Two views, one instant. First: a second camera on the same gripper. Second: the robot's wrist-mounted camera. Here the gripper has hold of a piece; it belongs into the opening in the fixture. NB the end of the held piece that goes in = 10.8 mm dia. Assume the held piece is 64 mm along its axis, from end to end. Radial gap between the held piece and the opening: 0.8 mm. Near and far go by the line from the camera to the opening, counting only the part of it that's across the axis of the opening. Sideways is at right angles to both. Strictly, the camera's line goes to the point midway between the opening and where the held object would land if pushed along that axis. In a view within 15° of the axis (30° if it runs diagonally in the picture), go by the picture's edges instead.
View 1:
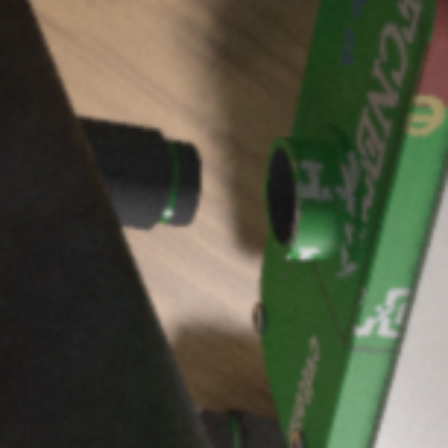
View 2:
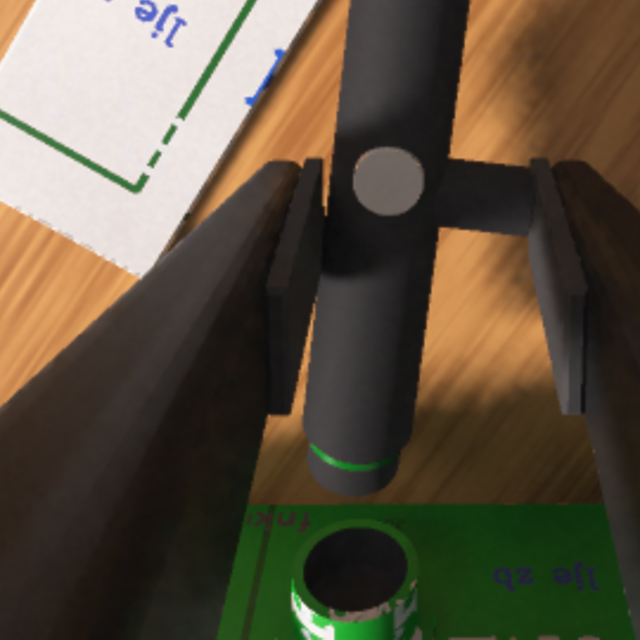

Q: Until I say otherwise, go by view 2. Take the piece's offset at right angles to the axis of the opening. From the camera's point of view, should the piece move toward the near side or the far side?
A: Toward the near side.

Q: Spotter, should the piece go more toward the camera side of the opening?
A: Yes

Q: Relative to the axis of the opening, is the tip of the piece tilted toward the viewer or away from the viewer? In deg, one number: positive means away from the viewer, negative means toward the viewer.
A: +1

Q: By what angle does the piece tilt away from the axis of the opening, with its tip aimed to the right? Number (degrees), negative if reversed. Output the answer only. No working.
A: -7

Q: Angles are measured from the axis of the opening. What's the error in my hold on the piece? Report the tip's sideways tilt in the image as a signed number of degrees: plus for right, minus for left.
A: -7°

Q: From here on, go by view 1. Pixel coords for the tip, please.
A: (189, 184)

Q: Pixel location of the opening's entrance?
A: (281, 195)

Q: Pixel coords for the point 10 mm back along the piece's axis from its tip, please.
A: (119, 173)

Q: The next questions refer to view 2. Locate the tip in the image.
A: (352, 463)

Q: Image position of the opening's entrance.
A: (355, 567)

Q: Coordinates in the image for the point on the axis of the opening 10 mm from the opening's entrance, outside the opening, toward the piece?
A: (354, 491)

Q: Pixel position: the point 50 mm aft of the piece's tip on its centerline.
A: (403, 54)

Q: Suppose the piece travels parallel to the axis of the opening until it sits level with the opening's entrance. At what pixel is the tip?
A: (353, 556)

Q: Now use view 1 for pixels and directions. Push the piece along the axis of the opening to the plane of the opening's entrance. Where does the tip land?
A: (277, 189)

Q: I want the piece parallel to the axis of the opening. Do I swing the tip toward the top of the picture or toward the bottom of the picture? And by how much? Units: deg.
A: up, 5°

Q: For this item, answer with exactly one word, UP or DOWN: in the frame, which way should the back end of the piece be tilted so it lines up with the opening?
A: DOWN
